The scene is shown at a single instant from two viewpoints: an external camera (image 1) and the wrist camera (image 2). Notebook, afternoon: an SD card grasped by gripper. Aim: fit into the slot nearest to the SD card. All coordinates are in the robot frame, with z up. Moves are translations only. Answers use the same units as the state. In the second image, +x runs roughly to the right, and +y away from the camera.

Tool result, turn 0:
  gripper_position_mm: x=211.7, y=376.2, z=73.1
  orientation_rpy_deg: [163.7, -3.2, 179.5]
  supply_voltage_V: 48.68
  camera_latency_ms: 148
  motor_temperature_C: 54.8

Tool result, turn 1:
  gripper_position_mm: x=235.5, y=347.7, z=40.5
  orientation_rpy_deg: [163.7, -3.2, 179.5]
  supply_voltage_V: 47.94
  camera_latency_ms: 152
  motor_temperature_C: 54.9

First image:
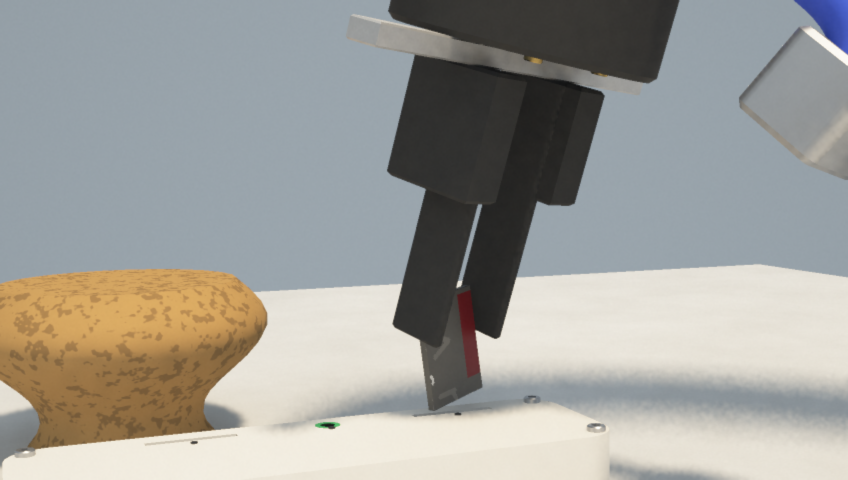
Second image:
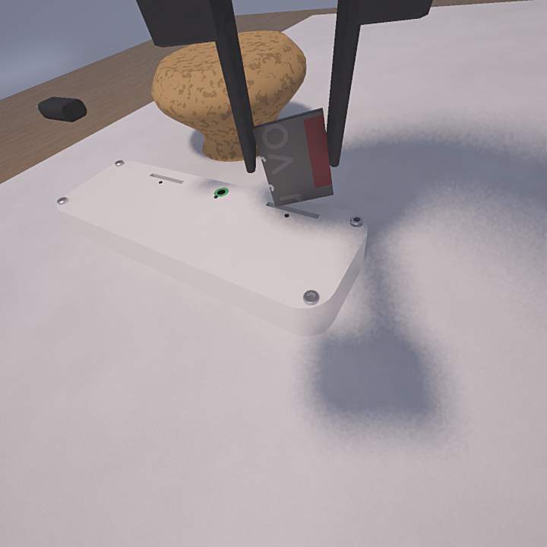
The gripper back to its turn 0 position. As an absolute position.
x=211.7, y=376.2, z=73.1

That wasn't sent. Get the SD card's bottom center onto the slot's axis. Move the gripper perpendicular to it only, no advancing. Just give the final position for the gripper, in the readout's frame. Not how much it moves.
x=230.2, y=345.3, z=40.5
